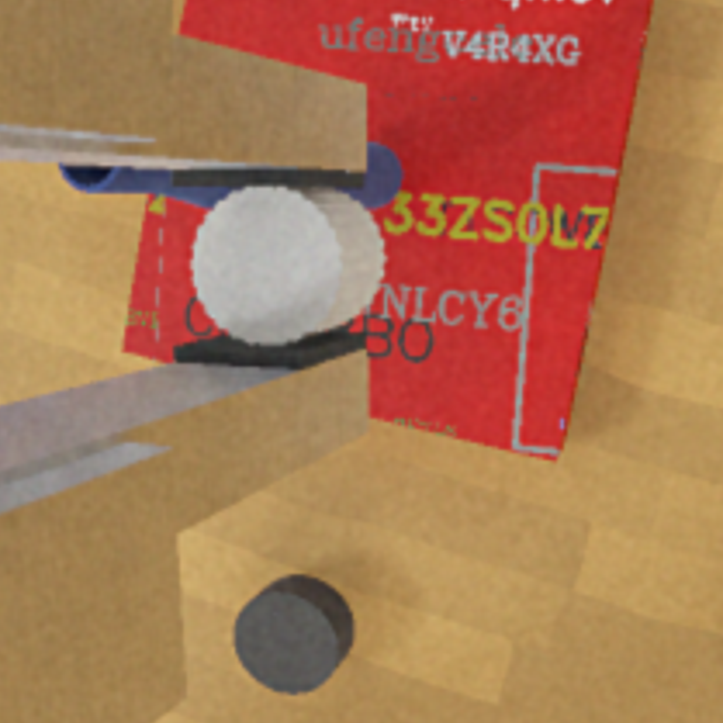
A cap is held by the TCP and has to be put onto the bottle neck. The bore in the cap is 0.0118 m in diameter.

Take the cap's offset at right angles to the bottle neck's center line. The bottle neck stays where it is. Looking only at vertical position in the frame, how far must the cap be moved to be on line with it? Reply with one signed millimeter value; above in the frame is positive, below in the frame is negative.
+13.3 mm
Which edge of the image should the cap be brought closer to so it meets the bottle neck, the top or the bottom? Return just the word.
top
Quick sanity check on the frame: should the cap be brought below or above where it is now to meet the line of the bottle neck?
Above
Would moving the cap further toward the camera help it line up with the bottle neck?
No
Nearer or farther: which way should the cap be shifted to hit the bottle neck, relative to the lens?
Farther
